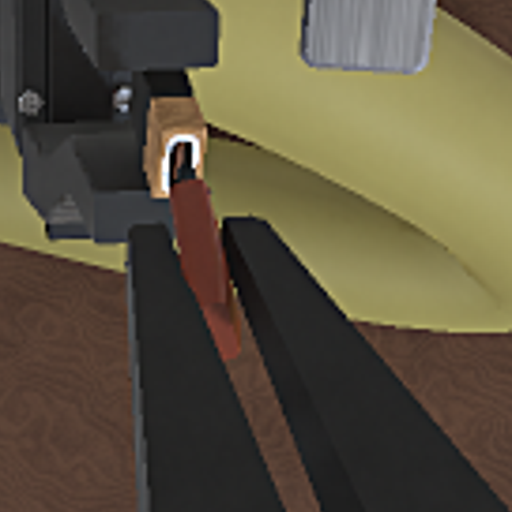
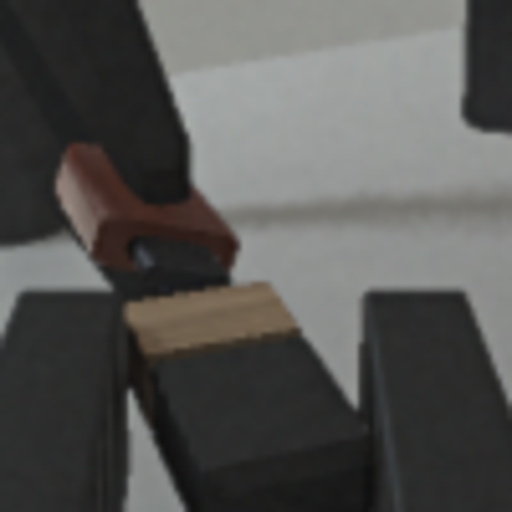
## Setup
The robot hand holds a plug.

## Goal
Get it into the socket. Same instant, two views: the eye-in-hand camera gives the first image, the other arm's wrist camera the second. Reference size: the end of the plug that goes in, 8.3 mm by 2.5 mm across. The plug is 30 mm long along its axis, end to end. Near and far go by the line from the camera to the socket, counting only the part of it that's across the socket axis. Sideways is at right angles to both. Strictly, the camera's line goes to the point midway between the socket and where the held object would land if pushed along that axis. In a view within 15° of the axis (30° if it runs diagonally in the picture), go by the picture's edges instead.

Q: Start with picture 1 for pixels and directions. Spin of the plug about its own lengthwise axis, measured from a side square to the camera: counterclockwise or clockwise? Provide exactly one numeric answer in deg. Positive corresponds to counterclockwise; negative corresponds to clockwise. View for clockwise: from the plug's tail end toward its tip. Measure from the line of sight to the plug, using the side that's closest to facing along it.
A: 4

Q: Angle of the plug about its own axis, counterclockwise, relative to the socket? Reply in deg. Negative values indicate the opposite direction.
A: 19

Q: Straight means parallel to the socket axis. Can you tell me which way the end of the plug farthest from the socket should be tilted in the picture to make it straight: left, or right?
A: Right

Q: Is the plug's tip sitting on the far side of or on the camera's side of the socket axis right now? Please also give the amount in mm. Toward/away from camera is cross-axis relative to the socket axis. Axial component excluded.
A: Camera's side, 1.6 mm

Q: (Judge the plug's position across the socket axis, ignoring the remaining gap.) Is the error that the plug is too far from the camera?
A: No

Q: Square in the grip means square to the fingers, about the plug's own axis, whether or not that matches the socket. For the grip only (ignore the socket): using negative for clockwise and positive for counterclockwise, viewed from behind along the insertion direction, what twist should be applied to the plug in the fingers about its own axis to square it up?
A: -19°

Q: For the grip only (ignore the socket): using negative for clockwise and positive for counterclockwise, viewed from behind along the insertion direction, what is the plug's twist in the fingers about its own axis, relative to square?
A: 19°

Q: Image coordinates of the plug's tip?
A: (190, 185)

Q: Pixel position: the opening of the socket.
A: (180, 164)

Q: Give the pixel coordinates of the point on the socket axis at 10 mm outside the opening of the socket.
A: (194, 208)

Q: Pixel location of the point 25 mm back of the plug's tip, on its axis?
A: (213, 307)

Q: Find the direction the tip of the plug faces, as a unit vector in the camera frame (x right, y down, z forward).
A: [-0.01, -0.64, 0.76]

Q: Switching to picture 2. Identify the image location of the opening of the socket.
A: (195, 325)

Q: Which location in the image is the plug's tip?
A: (190, 282)

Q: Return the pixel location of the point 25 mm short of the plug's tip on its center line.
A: (121, 181)

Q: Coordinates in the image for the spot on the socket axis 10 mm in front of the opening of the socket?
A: (162, 267)

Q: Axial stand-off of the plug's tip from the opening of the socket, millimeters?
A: 6.9 mm

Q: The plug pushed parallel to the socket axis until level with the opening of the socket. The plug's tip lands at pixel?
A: (214, 323)

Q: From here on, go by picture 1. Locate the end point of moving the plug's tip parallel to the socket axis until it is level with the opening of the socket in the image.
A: (180, 155)
